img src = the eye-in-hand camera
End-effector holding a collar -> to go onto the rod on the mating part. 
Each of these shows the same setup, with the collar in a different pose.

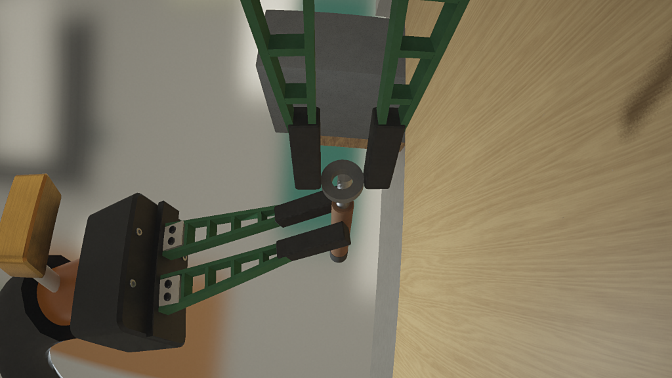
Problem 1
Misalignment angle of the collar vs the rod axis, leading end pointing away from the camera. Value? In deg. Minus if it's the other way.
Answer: 9.5

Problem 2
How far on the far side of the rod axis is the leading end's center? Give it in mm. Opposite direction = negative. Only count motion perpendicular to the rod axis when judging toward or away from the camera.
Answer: -6.8

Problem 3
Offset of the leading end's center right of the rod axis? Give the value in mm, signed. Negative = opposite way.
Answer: -0.9

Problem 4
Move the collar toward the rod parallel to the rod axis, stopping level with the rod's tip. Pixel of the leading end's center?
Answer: (342, 188)

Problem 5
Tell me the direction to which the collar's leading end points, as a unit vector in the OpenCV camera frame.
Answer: [0.04, 0.38, 0.92]

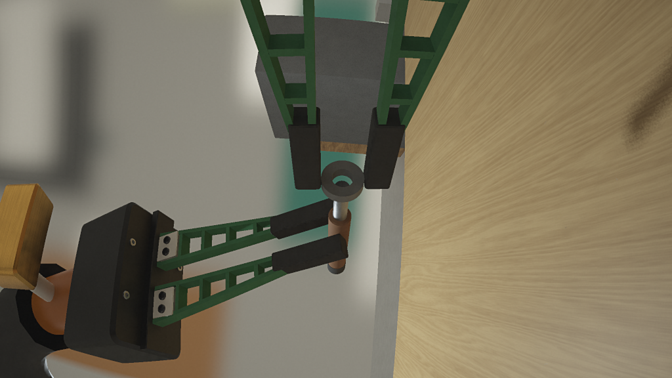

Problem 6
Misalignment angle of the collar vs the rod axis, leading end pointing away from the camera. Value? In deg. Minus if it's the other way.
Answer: 0.0

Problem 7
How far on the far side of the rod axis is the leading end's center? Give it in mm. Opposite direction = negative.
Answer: 0.0

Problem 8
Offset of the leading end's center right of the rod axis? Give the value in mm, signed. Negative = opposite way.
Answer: 0.0

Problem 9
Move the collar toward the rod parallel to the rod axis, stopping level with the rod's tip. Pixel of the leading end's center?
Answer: (342, 187)

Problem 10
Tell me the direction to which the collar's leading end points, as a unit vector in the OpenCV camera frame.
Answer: [-0.02, 0.53, 0.85]

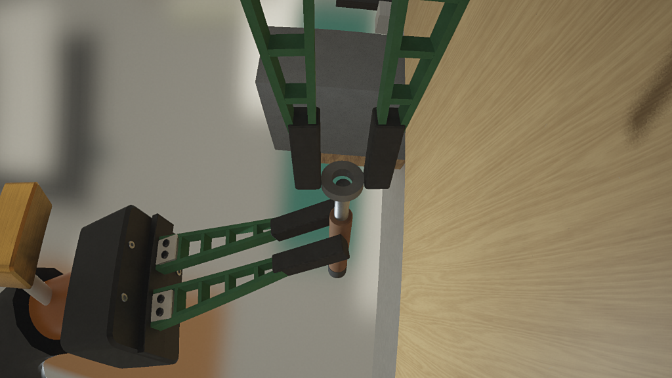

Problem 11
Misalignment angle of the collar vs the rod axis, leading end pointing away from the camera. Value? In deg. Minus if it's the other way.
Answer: 0.0

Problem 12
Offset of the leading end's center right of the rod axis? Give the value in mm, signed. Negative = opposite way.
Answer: -0.5

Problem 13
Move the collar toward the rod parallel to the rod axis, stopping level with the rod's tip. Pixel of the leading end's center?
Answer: (342, 185)

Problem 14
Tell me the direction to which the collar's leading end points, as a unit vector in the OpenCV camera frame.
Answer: [-0.02, 0.56, 0.83]
